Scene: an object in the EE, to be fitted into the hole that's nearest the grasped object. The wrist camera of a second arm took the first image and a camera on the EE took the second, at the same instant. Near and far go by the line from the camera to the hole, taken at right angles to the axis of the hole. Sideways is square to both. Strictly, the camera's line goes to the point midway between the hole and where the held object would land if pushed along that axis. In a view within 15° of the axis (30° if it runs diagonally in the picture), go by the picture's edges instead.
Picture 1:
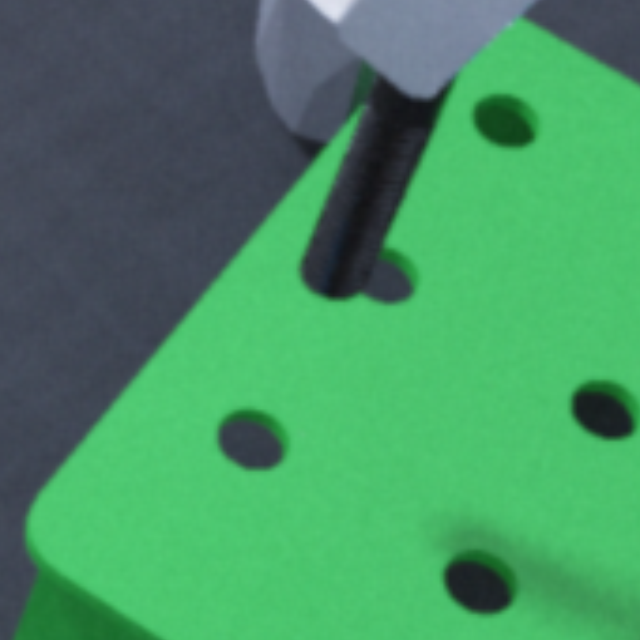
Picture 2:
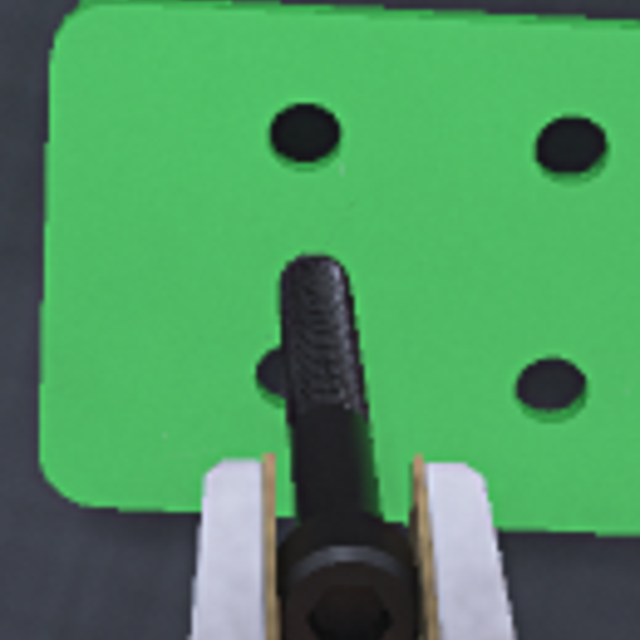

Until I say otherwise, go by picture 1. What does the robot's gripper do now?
It's lined up and straight, so push it straight in.
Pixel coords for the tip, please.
(332, 275)
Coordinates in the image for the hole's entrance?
(252, 439)
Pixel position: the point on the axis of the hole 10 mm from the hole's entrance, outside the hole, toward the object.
(282, 375)
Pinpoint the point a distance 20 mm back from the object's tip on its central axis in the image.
(402, 111)
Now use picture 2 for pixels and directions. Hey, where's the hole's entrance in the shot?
(305, 137)
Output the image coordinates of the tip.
(314, 285)
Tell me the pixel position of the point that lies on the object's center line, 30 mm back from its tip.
(338, 519)
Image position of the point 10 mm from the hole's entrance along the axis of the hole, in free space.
(308, 191)
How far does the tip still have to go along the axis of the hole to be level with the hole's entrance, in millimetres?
25 mm
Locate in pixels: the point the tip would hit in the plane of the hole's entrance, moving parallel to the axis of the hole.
(305, 140)
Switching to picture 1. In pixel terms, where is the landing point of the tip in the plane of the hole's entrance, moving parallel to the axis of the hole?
(255, 441)
